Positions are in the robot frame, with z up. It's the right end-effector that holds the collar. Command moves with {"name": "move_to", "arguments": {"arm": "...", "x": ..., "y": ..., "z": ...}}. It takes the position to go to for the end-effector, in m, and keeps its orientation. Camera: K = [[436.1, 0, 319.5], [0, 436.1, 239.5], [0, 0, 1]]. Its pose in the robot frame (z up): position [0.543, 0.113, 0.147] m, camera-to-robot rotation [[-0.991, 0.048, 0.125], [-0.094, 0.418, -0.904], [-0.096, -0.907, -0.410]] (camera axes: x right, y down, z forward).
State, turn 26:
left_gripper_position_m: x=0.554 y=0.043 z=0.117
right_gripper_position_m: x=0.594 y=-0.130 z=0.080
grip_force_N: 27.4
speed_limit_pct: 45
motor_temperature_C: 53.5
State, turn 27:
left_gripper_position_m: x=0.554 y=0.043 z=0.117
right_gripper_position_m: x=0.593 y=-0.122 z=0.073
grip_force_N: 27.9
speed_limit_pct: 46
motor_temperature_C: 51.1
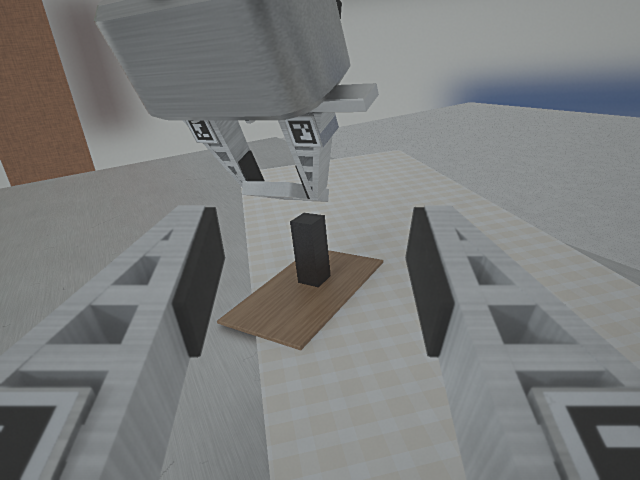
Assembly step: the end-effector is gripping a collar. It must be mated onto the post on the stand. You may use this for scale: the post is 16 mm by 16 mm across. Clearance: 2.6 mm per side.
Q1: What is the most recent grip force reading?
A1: 27.9 N
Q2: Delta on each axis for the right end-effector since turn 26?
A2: x=-0.001 y=0.008 z=-0.007
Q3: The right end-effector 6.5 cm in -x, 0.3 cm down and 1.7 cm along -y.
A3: {"name": "move_to", "arguments": {"arm": "right", "x": 0.528, "y": -0.139, "z": 0.070}}
